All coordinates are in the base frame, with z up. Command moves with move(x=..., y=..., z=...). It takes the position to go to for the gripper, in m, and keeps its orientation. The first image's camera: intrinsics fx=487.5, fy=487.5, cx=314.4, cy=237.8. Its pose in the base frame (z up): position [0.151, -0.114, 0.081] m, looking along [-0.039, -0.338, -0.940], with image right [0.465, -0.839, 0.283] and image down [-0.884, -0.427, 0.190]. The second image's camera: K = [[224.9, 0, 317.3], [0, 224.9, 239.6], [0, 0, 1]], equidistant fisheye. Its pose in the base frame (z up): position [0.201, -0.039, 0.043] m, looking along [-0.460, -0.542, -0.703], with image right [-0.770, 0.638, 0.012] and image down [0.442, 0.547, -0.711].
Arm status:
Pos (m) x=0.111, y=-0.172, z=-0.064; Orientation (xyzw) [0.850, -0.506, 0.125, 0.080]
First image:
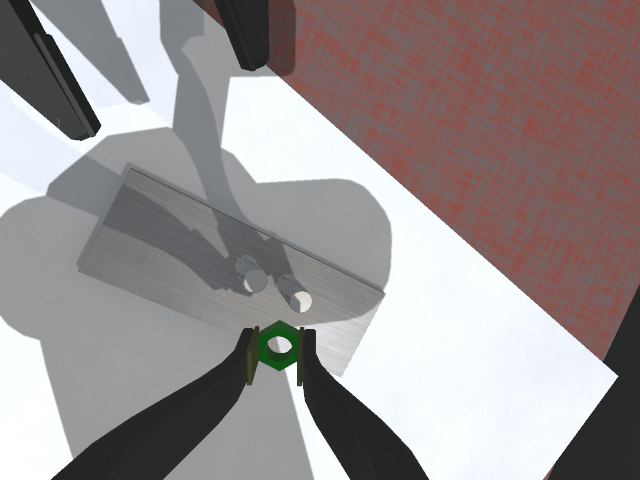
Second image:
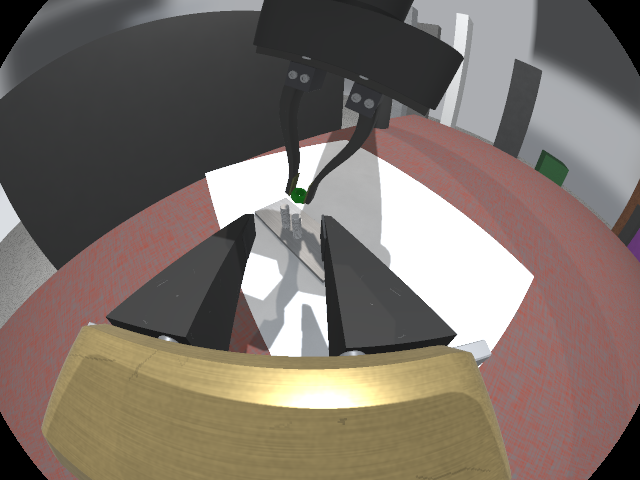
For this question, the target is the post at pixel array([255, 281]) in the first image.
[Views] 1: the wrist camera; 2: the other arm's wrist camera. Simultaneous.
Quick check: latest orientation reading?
[0.850, -0.506, 0.125, 0.080]

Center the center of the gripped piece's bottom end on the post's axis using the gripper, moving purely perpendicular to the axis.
move(x=0.125, y=-0.156, z=-0.064)

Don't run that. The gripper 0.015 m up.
move(x=0.111, y=-0.172, z=-0.049)
